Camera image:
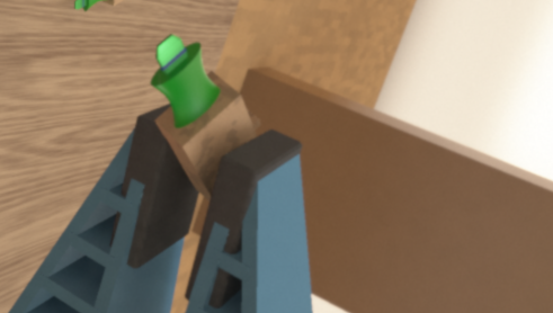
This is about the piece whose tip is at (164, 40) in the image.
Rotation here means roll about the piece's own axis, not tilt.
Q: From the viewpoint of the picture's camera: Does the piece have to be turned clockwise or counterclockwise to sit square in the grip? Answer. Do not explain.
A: Counterclockwise
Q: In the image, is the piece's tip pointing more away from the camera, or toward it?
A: Toward
